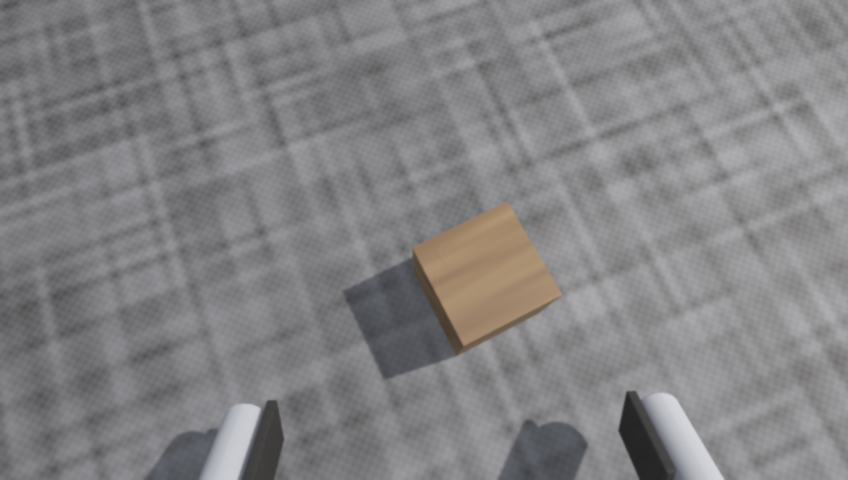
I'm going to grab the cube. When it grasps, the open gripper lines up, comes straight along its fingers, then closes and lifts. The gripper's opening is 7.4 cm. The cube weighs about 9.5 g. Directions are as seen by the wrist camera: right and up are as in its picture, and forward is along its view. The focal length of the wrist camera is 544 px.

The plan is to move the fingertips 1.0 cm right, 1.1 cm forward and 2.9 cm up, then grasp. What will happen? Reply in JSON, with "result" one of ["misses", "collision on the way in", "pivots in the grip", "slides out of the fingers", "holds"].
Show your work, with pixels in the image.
Open fingertips: (334, 280) and (645, 273)
Their height above the table: 1.9 cm
Way in: clear.
The fingers overlap it by 1.4 cm from their tips.
Width at the pads: 3.1 cm
Once gripped, the pads press on it about 5° from head-on.
Weight: about 9.5 g
Center of mass: (480, 282)
The pads can hold that.
Answer: {"result": "holds"}
